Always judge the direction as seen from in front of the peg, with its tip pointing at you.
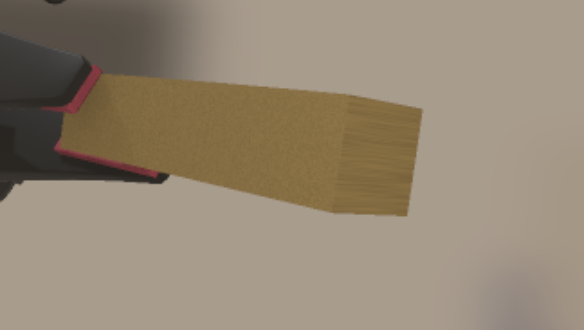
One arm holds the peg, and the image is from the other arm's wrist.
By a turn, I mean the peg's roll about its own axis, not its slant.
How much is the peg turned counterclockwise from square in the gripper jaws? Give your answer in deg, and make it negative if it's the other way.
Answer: 28
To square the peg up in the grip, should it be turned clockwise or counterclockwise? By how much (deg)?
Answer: clockwise, 28°
